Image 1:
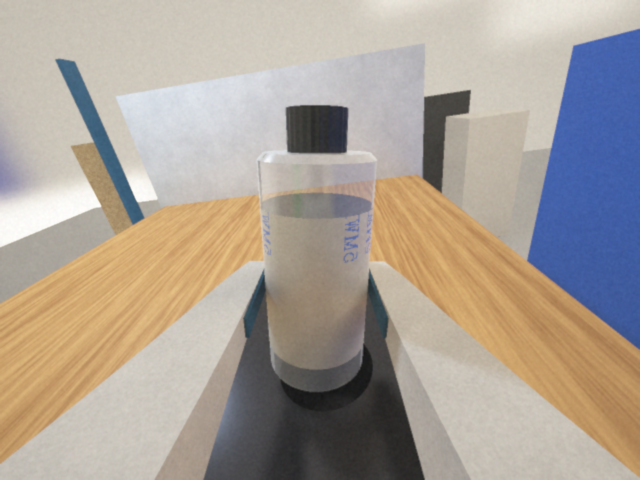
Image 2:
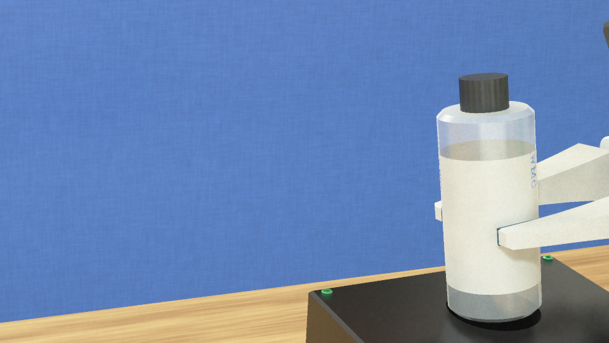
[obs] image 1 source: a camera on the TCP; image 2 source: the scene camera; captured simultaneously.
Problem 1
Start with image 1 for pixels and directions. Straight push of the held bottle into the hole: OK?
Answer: Not yet. Swing the held bottle's rear end 9 degrees left and 4 degrees toward the camera, pivoting on its lower end. Move the held bottle 3.0 mm right and 2.5 mm toward the camera. Then push it straight in.
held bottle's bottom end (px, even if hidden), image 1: [316, 356]
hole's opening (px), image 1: [325, 364]
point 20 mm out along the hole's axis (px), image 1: [318, 327]
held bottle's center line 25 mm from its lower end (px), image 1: [316, 303]
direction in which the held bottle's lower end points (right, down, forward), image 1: [-0.01, 0.94, 0.35]
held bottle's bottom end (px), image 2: [494, 306]
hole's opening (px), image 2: [493, 308]
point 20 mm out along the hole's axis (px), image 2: [498, 262]
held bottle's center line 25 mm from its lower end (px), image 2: [491, 245]
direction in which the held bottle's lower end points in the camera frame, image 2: [0.09, 0.97, 0.23]
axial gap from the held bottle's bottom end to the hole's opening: 2.9 mm
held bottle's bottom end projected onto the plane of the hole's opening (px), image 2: [493, 313]
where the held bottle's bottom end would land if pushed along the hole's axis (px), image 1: [317, 361]
